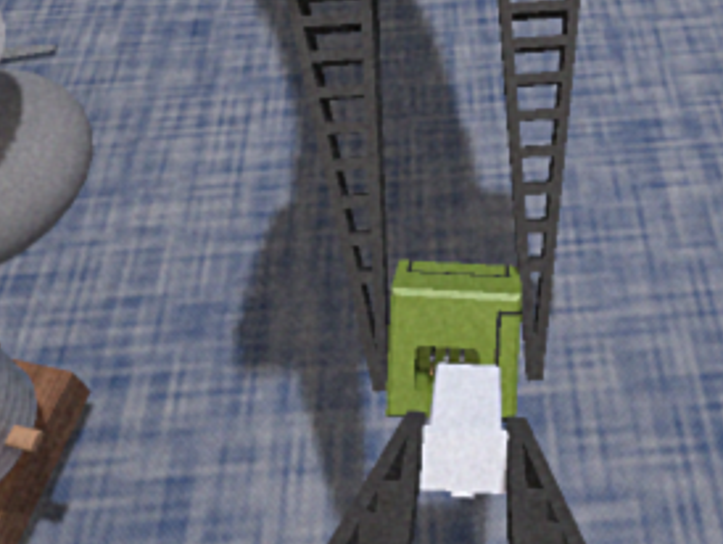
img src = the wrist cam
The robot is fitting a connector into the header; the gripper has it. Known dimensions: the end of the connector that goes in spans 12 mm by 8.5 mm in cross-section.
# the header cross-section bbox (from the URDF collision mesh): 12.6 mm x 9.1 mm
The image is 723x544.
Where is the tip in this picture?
(467, 386)

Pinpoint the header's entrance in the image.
(446, 370)

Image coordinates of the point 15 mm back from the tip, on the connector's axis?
(465, 432)

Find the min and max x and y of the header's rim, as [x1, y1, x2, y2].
[413, 345, 479, 395]

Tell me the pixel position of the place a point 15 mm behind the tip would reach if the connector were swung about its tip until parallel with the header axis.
(465, 432)

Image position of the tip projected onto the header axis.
(443, 393)

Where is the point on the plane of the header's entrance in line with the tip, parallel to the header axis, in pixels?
(468, 363)

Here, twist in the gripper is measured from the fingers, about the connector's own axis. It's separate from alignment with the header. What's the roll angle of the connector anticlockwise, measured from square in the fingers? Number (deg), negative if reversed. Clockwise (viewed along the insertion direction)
0

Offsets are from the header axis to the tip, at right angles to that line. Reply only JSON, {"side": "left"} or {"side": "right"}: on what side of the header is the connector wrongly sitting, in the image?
{"side": "right"}

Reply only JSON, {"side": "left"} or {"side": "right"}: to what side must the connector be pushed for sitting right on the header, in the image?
{"side": "left"}

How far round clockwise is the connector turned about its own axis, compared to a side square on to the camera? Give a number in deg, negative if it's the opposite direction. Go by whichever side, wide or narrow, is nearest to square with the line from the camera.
0

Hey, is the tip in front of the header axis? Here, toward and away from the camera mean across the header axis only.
Yes

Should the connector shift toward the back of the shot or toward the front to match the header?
Toward the back

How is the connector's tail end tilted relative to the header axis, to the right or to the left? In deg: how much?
0°
